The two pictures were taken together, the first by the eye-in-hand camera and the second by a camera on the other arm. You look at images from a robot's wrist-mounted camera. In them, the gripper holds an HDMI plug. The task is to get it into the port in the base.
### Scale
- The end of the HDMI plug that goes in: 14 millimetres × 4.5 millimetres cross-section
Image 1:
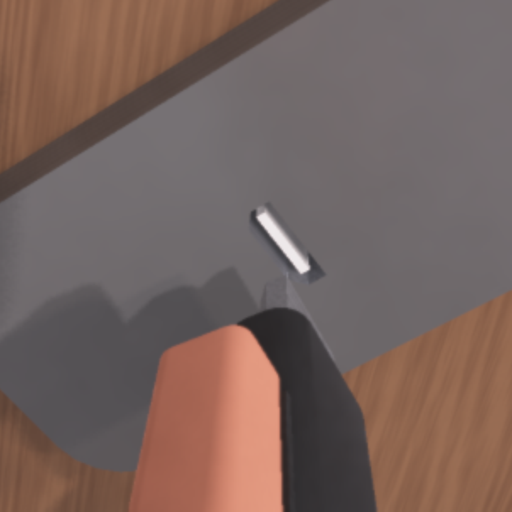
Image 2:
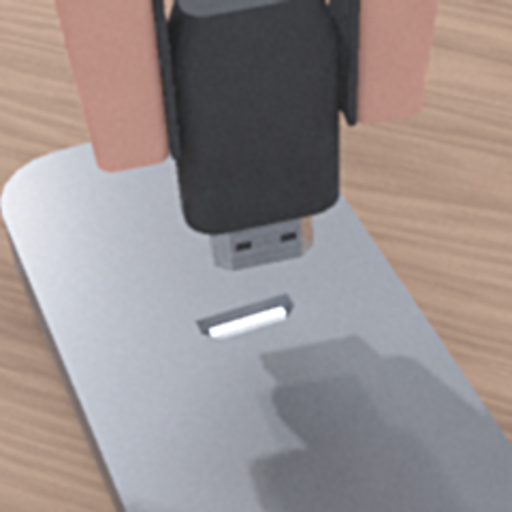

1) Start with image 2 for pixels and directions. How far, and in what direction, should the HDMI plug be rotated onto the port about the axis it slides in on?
7 degrees counterclockwise
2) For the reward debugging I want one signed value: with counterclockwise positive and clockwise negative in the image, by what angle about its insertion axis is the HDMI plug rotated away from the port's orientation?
-7°
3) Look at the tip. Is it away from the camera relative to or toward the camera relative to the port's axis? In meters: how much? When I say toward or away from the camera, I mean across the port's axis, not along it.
0.000 m
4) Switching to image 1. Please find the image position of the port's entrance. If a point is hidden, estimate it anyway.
(283, 247)
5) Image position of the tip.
(294, 321)
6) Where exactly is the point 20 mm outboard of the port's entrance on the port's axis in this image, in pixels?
(288, 356)
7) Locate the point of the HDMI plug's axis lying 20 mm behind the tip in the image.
(301, 459)
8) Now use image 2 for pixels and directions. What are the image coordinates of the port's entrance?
(247, 317)
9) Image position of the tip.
(263, 254)
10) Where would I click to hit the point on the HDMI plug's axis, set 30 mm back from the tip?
(251, 63)
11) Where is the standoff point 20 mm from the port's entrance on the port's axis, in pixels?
(240, 208)
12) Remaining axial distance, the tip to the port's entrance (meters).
0.011 m
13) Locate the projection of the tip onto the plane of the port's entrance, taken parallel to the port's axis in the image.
(266, 314)
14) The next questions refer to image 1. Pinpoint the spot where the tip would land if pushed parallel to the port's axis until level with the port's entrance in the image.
(290, 262)
